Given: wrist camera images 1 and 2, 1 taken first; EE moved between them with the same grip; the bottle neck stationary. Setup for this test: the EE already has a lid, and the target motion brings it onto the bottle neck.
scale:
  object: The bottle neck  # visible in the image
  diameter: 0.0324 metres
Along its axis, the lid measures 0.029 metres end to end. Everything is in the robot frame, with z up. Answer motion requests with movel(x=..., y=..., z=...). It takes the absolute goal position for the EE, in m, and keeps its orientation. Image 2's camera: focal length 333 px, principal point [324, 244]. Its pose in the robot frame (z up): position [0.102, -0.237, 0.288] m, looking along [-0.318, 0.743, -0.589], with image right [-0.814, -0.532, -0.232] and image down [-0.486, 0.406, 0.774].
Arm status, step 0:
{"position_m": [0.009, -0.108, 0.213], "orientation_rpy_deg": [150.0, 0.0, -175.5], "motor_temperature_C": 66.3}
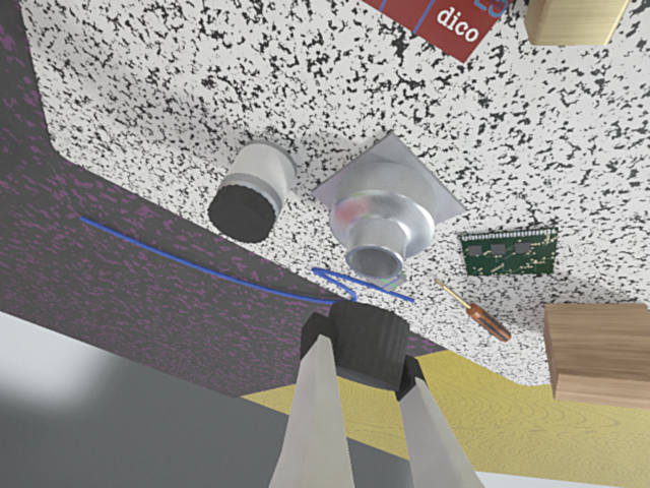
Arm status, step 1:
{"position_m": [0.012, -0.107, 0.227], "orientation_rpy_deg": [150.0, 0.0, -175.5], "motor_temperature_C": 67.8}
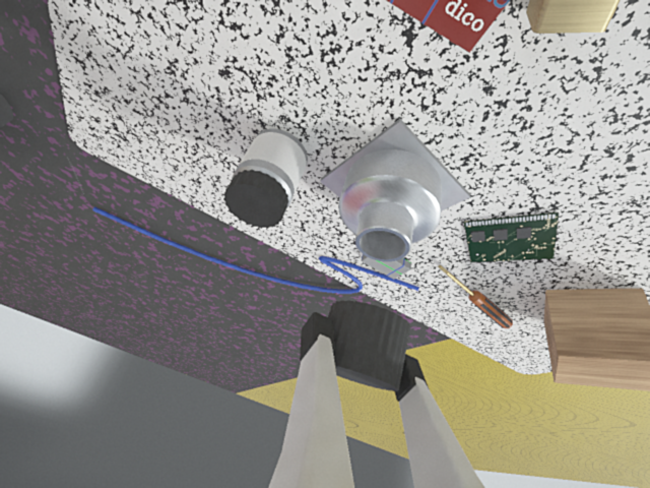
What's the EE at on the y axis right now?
-0.107 m
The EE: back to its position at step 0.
movel(x=0.009, y=-0.108, z=0.213)
